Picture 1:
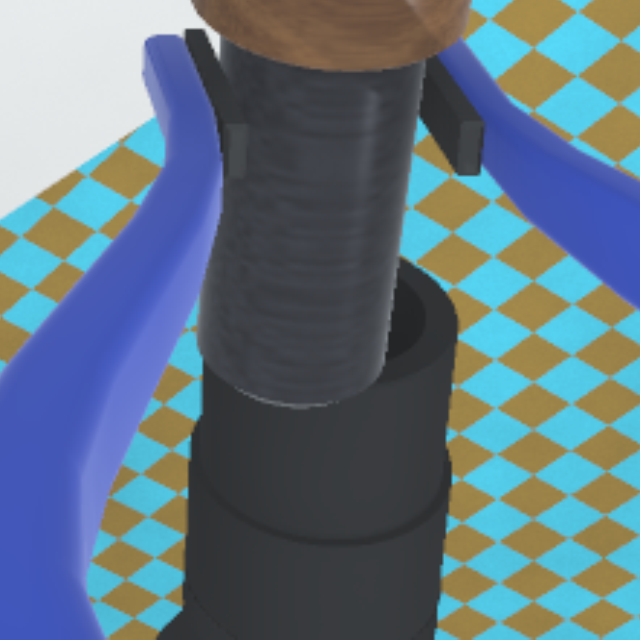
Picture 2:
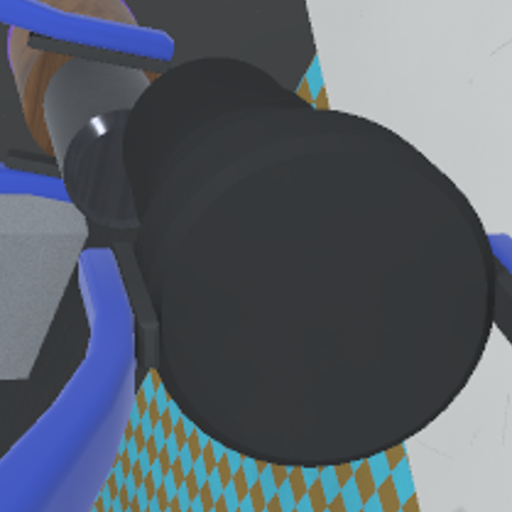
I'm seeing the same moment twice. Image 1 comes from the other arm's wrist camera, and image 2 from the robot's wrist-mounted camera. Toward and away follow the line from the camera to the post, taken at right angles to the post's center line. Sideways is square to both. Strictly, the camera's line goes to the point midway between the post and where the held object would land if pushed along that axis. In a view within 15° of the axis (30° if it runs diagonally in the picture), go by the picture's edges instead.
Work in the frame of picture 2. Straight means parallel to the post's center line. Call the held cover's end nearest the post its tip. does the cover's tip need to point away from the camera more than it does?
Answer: no
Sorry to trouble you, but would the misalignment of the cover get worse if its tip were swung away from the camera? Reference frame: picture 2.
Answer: Yes
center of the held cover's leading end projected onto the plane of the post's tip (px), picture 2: (209, 141)
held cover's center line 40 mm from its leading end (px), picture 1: (308, 599)
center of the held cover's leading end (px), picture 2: (211, 145)
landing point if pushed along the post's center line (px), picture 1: (332, 293)
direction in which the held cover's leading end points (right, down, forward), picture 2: [-0.04, -0.29, 0.96]
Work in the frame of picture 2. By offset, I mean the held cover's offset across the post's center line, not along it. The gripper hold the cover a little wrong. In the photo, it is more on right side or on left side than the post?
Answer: Right side
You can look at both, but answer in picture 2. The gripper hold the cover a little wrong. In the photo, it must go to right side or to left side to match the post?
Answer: Left side
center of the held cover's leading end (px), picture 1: (330, 308)
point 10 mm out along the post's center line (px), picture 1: (279, 440)
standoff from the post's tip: 1.9 mm
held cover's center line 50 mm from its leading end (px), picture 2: (287, 255)
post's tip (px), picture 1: (287, 360)
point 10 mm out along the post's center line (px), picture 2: (136, 195)
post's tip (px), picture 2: (127, 173)
